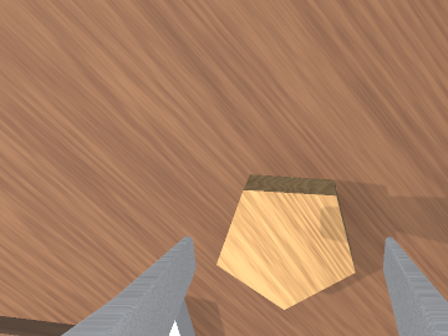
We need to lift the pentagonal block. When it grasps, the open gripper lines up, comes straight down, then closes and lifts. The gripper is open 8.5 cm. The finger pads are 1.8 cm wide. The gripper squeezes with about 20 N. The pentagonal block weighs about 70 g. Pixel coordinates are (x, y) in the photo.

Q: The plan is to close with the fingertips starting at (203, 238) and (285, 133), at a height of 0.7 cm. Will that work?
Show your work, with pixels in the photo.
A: Way in: clear.
The fingers overlap it by 1.9 cm from their tips.
They only catch its edge, so the first finger pushes it aside.
Answer: No.
